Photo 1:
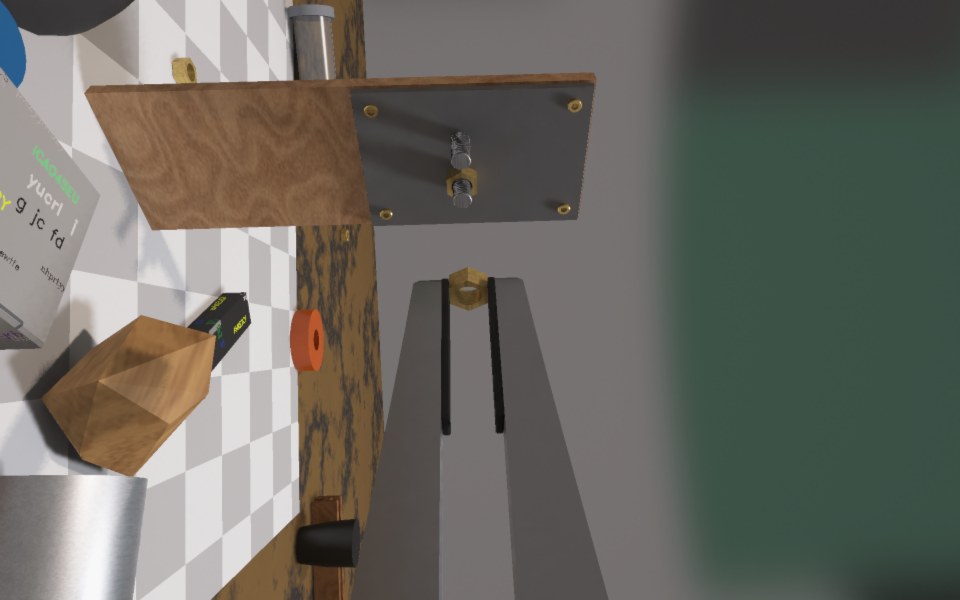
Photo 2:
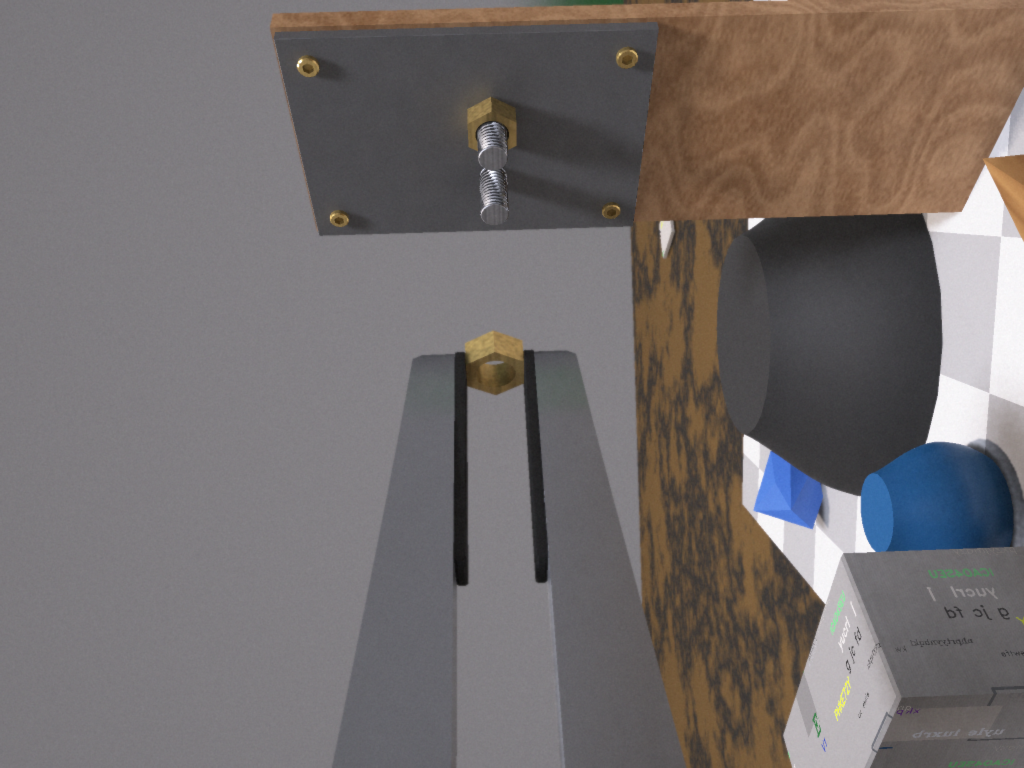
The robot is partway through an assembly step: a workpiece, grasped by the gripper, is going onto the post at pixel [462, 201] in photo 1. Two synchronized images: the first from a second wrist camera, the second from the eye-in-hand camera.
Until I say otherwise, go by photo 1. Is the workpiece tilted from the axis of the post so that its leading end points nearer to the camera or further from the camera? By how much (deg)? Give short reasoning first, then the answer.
If it were straight, the workpiece would be seen about 44° from end-on
It's seen about 46° from end-on
Its back end leans 46 - 44 = 2° further from the camera, so its leading end points nearer to the camera
=> nearer, 2°
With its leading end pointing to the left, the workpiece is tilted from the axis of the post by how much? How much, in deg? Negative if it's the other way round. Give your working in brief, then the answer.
Leading end at [468, 281]
10 mm back along its center line: [468, 310]
If it were straight, that would be at [469, 309]
The difference has a component of 1.0 px to the left
At about 4.1 px/mm, that's 1.0 / 4.1 = 0.2 mm
Its back end leans asin(0.2 / 10) = 1° that way, so its leading end points to the right
=> -1
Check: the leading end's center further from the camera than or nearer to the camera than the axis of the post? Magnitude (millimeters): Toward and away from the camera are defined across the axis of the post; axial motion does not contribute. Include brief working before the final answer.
Photo 1: leading end at [468, 281], post at [462, 201]
Photo 2: leading end at [493, 351], post at [493, 159]
Let g be the gap along the axis, d the offset away from photo 1's camera, and s the offset to the right in photo 1
s ≈ 1.0 mm
In photo 1 it looks 20.3 mm out along the axis: 0.59 g + 0.81 d = 20.3
In photo 2 it looks 31.7 mm out along the axis: 0.62 g - 0.79 d - 0.01 s = 31.7
Solving: g = 43.1 mm, d = -6.3 mm
=> nearer, 6.3 mm
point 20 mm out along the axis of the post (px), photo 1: [463, 242]
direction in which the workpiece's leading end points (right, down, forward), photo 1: [-0.01, -0.73, 0.68]
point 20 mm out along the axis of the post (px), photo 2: [495, 229]
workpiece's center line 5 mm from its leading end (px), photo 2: [495, 373]
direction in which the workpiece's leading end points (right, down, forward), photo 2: [-0.06, -0.77, 0.64]
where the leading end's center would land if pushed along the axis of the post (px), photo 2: [488, 185]
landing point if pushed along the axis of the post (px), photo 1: [465, 183]
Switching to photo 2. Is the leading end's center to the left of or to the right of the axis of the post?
left
